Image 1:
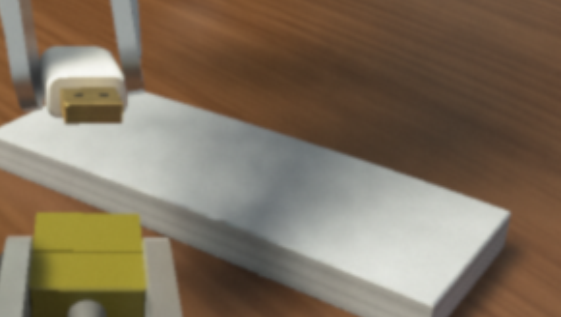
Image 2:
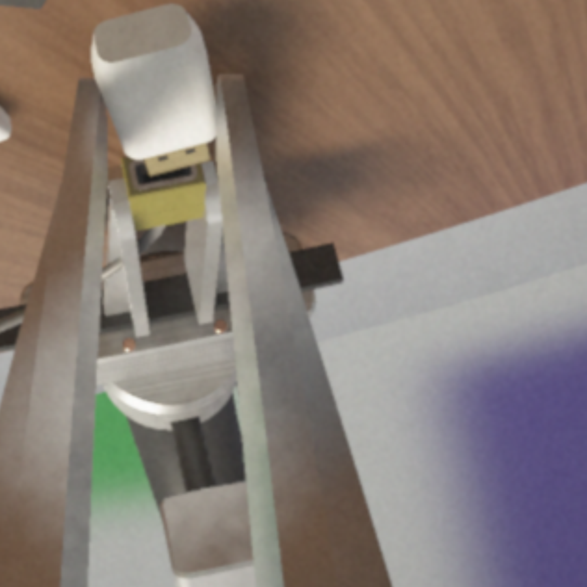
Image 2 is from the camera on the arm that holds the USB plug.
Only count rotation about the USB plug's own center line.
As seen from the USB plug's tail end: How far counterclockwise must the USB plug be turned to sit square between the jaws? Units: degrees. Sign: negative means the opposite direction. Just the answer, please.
-11
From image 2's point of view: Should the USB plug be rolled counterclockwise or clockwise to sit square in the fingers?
Clockwise
